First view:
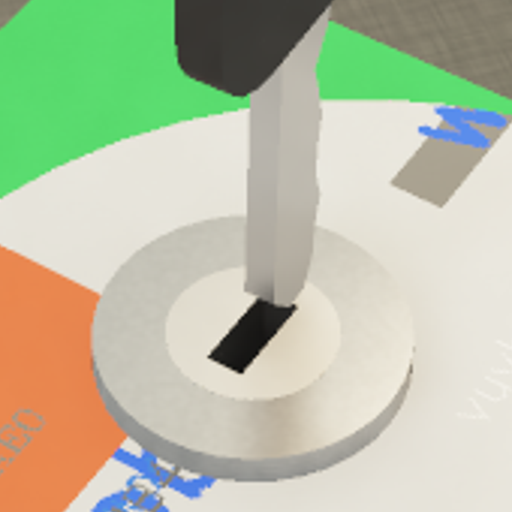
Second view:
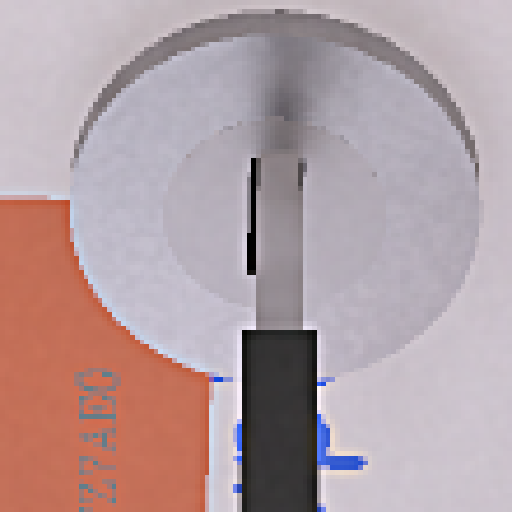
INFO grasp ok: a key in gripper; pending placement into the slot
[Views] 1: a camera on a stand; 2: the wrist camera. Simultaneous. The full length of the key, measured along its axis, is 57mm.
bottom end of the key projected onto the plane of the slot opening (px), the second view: (279, 158)
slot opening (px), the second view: (274, 216)
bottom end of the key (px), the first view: (282, 291)
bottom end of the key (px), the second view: (279, 167)
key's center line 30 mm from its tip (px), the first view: (294, 13)
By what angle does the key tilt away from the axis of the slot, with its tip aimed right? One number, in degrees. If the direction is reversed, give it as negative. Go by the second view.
-1
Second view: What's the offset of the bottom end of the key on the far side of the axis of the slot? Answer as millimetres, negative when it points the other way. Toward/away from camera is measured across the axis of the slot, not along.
-4
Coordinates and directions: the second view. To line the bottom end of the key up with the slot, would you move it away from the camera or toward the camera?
away
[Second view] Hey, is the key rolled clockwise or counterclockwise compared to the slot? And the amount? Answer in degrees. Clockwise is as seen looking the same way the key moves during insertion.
counterclockwise, 2°
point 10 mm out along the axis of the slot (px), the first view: (254, 245)
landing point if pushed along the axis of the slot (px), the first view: (282, 299)
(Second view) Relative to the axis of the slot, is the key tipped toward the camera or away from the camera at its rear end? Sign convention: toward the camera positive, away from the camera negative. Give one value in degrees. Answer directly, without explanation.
-1
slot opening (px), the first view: (253, 332)
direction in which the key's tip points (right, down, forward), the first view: [-0.02, 0.67, 0.74]
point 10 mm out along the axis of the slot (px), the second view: (272, 311)
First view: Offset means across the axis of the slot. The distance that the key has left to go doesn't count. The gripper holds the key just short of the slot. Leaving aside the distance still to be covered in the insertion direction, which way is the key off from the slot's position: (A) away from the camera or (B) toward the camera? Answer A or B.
A
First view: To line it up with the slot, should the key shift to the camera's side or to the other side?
the camera's side
